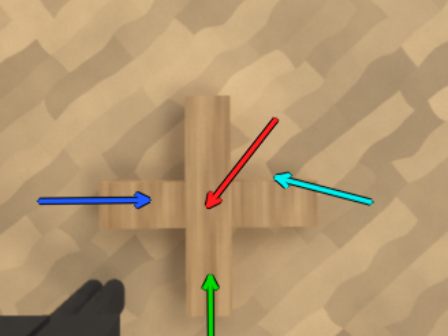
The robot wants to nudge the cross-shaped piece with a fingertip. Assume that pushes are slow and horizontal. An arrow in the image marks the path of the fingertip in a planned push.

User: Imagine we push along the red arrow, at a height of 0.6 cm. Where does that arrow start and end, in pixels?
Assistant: From [275, 120] to [208, 205]

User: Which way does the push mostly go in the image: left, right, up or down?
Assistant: down

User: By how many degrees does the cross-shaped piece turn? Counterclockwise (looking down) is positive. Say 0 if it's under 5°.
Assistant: 0
